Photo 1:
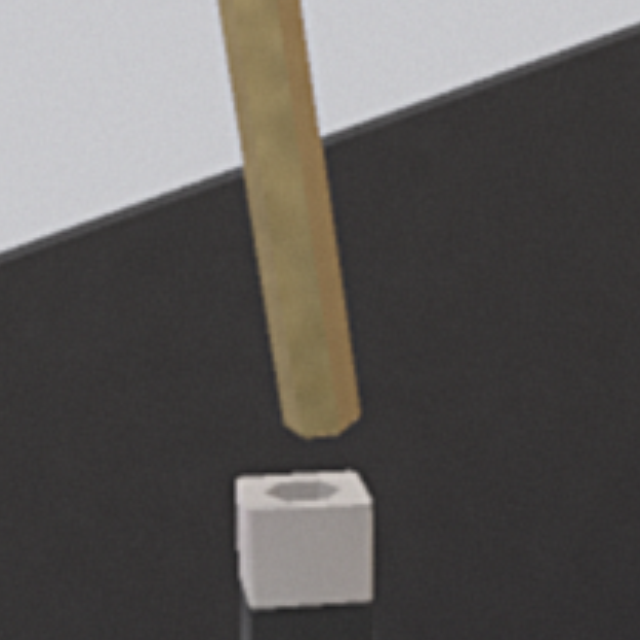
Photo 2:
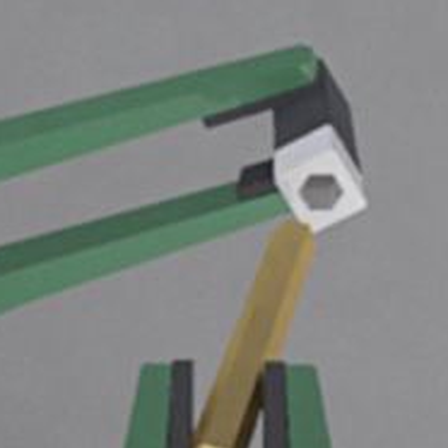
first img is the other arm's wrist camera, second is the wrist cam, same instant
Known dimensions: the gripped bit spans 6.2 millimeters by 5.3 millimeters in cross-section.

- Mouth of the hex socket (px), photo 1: (302, 490)
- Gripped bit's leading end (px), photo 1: (322, 423)
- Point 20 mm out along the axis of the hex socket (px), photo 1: (297, 253)
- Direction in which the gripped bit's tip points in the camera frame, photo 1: [0.14, 0.89, 0.42]
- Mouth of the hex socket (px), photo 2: (320, 192)
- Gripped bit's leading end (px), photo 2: (295, 237)
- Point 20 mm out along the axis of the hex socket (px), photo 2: (328, 259)
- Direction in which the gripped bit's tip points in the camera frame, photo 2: [0.17, -0.39, 0.90]
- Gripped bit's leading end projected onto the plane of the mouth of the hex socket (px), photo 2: (293, 214)
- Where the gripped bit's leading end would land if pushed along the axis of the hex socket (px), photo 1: (324, 507)
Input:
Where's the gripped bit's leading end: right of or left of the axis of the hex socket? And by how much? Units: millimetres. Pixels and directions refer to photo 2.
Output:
Left, 4.1 mm
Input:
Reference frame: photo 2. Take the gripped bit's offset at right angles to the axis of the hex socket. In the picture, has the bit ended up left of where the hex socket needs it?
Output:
Yes
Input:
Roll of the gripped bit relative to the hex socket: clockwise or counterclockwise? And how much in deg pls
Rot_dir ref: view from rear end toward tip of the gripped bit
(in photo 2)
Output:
Clockwise, 11°
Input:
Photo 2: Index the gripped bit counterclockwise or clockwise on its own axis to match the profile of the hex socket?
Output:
Counterclockwise
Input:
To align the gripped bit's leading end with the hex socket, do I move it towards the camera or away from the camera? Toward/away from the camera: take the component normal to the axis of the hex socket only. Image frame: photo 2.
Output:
Towards
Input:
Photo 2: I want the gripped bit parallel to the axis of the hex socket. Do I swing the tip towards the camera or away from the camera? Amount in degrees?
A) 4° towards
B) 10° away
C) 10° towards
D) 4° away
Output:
A
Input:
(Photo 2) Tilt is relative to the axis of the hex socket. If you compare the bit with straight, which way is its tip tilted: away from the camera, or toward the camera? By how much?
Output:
Away from the camera, 4 degrees
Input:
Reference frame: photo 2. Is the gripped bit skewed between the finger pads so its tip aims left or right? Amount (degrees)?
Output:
Right, 10°
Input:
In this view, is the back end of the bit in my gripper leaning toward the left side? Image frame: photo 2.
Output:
Yes
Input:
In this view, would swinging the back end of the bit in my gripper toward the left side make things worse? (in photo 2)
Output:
Yes
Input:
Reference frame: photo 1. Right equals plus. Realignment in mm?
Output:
-1.8 mm
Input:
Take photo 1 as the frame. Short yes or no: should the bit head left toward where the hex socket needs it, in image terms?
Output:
Yes
